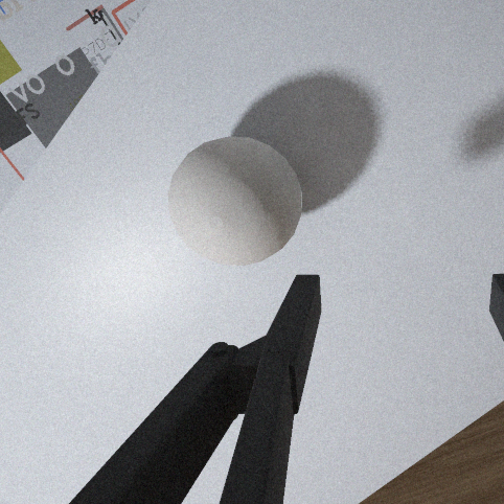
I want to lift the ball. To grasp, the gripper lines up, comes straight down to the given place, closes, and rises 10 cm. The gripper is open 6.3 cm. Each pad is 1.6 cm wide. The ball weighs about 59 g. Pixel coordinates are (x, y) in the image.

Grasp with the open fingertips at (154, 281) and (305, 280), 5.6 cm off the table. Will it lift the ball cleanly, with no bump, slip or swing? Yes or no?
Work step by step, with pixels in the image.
Way in: clear.
Between the pads: nothing. They close 0.5 cm short of it.
Answer: No
